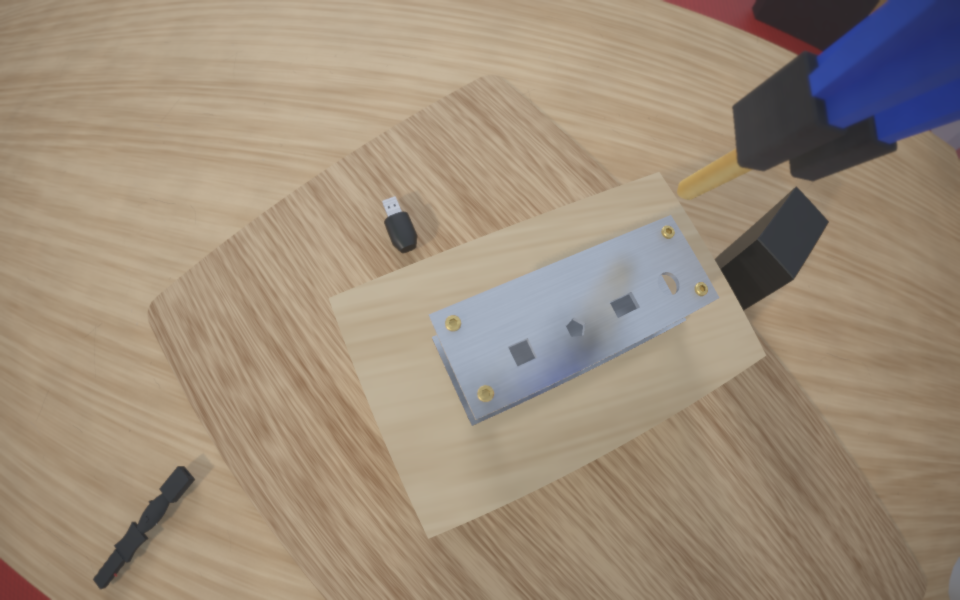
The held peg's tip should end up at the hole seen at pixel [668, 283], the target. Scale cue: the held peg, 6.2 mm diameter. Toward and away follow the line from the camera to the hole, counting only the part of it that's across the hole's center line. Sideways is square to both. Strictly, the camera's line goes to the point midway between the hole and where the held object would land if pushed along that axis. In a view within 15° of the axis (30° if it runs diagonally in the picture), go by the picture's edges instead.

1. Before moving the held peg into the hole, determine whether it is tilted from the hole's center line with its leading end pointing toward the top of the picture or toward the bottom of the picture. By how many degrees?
12° up

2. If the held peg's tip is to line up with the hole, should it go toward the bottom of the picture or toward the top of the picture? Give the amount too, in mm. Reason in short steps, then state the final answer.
Leading end at [682, 192], hole at [668, 283]
Gap along the axis ≈ 25.5 mm
Pushed straight in, it lands at [651, 230]
Its miss has a component of 48.9 px toward the top of the picture
Scale that way ≈ 2.97 px/mm
Offset = 48.9 / 2.97 = 16.5 mm
Answer: 16.5 mm down

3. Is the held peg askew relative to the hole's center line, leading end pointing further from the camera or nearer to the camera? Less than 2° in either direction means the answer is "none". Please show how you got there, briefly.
If it were straight, the held peg would be seen about 42° from end-on
It's seen about 29° from end-on
Its tail end leans 42 - 29 = 13° nearer to the camera, so its leading end points further from the camera
Answer: further

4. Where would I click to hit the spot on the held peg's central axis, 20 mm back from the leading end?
[713, 175]
